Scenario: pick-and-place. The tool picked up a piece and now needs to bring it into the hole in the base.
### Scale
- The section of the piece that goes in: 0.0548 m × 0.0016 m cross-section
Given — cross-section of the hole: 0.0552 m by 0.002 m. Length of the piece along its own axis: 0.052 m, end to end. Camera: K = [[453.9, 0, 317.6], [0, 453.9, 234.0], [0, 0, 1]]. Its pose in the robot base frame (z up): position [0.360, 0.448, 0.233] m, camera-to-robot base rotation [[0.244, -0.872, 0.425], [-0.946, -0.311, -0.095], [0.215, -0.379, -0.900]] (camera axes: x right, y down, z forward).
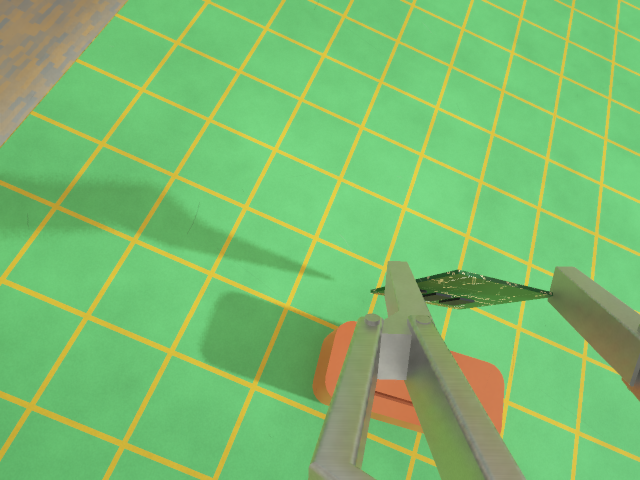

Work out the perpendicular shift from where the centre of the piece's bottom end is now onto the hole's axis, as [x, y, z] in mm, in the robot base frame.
[-44.9, -3.1, 0.0]

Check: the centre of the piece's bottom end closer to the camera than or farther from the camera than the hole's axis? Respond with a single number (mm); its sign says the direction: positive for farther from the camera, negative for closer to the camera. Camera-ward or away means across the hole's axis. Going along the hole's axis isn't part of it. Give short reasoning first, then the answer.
Leading end at (417, 300), hole at (399, 400)
Gap along the axis ≈ 10.0 mm
Pushed straight in, it lands at (408, 305)
Its miss has a component of 44.7 px farther from the camera
Scale that way ≈ 1.93 px/mm
Offset = 44.7 / 1.93 = 23.2 mm
Answer: 23.2

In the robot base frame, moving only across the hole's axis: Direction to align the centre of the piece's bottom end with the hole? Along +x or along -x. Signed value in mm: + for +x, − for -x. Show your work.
Move down in the image ≈ 38.6 mm, along [-0.82, -0.57, 0.00]
Move farther from the camera ≈ -23.2 mm, along [0.57, -0.82, 0.00]
x: 38.6 × -0.82 + -23.2 × 0.57 = -44.9 mm
Answer: -44.9

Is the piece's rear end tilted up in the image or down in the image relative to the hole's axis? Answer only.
down

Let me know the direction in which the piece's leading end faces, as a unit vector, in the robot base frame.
[0.02, 0.32, -0.95]

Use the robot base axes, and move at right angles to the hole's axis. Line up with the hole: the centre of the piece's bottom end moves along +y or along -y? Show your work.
Move down in the image ≈ 38.6 mm, along [-0.82, -0.57, 0.00]
Move farther from the camera ≈ -23.2 mm, along [0.57, -0.82, 0.00]
y: 38.6 × -0.57 + -23.2 × -0.82 = -3.0 mm
Answer: -y

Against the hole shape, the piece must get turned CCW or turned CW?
CW

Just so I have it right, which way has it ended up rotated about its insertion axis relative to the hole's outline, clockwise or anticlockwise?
Anticlockwise

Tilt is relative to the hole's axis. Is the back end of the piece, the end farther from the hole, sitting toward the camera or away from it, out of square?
Away from it
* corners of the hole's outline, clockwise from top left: (343, 381), (454, 414), (454, 419), (342, 385)
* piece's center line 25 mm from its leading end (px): (456, 293)
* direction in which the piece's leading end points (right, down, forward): [-0.50, 0.24, 0.83]
